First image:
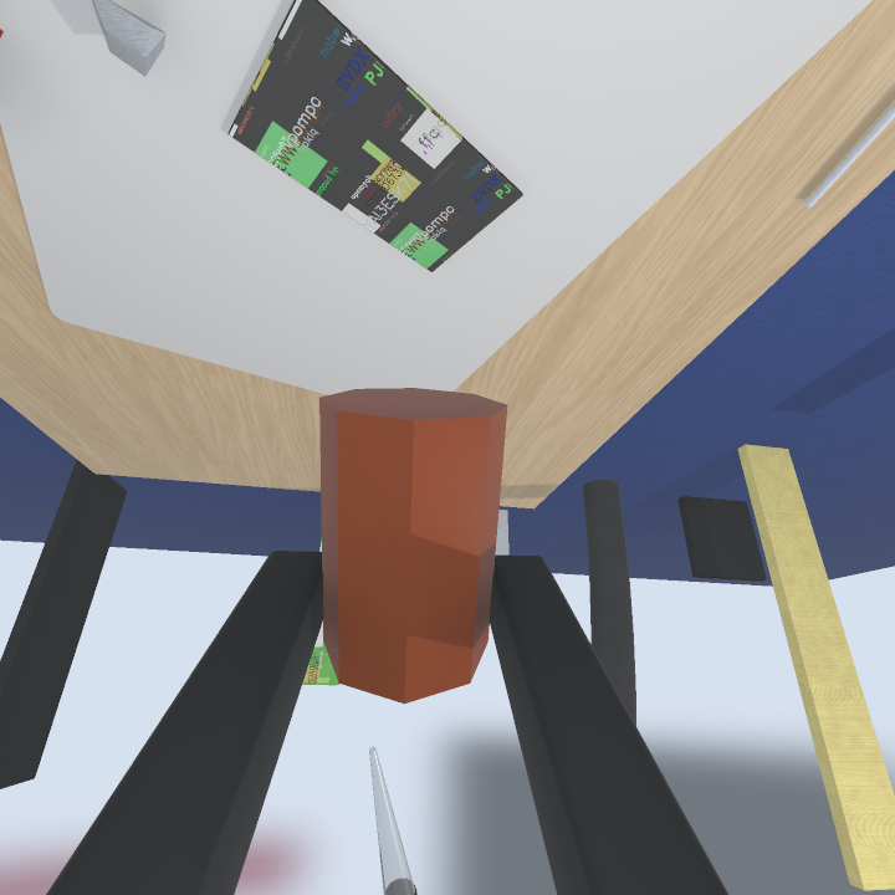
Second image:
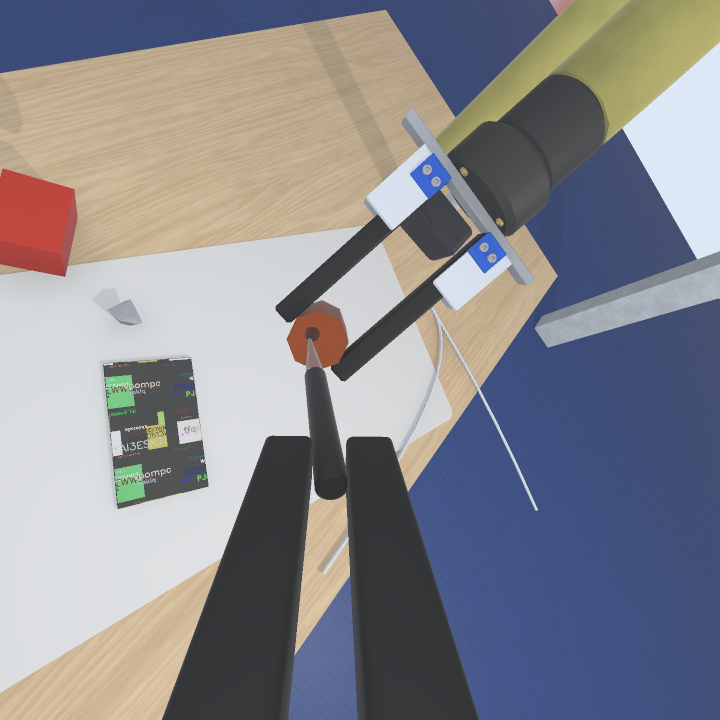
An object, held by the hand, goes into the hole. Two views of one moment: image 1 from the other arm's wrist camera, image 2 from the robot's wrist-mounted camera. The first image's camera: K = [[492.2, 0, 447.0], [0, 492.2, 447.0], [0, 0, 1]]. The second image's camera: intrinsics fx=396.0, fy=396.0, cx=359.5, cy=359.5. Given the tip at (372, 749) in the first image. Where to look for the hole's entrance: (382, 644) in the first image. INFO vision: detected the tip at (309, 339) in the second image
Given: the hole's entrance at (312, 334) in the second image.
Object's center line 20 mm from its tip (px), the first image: (384, 815)
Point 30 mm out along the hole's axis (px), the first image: (380, 754)
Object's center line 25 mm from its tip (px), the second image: (312, 356)
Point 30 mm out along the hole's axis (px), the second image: (309, 345)
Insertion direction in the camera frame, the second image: [-0.06, -0.25, 0.97]
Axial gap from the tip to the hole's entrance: 26.8 mm
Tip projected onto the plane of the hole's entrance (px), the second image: (312, 330)
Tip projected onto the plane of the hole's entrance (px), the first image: (374, 649)
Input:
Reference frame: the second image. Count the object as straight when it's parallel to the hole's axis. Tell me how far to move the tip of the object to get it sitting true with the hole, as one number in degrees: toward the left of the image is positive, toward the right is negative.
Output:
-6°
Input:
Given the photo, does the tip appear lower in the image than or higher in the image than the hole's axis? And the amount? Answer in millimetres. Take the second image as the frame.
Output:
2.5 mm higher
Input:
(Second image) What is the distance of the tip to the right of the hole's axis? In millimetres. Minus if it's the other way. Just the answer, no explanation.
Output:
0.2
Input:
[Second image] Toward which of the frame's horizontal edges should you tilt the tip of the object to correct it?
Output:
Toward the bottom edge
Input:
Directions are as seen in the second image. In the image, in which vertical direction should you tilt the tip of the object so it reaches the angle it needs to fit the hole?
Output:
Down
